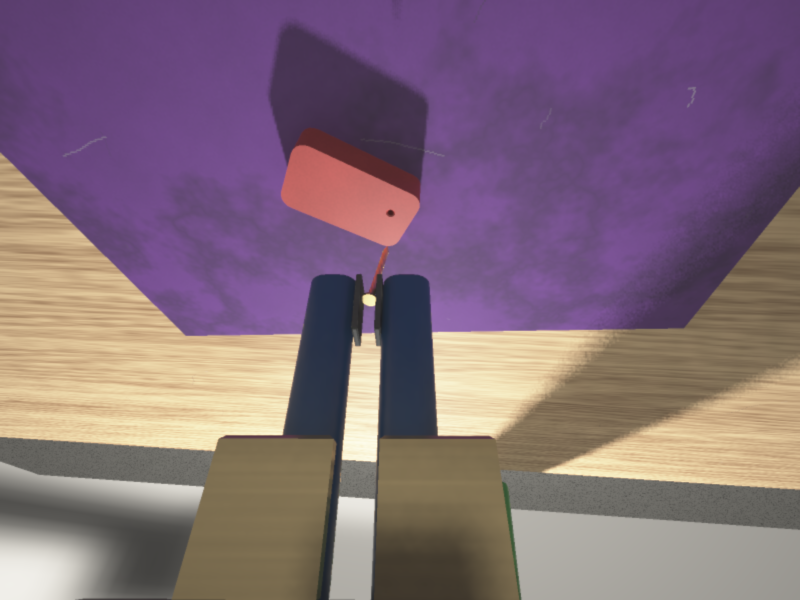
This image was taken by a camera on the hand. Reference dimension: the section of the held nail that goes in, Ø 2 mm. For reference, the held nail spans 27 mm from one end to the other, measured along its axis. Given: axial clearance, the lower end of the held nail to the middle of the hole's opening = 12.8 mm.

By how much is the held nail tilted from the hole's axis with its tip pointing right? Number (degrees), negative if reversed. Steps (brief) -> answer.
Tip at (387, 246)
20 mm back along its center line: (374, 284)
If it were straight, that would be at (381, 290)
The difference has a component of 7.4 px left
At about 3.32 px/mm, that's 7.4 / 3.32 = 2.2 mm
Its tail end leans asin(2.2 / 20) = 6° that way, so its tip points right
Answer: 6

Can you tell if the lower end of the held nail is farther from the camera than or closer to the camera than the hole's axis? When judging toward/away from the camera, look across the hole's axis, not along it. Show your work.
Tip at (387, 246), hole at (390, 213)
Gap along the axis ≈ 12.8 mm
Pushed straight in, it lands at (390, 222)
Its miss has a component of 9.3 px farther from the camera
Scale that way ≈ 2.27 px/mm
Offset = 9.3 / 2.27 = 4.1 mm
Answer: Farther

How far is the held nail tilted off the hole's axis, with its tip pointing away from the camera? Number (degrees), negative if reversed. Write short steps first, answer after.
If it were straight, the held nail would be seen about 42° from end-on
It's seen about 36° from end-on
Its tail end leans 42 - 36 = 6° closer to the camera, so its tip points farther from the camera
Answer: 6
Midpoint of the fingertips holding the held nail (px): (370, 284)
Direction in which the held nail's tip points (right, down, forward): [0.16, -0.68, 0.72]
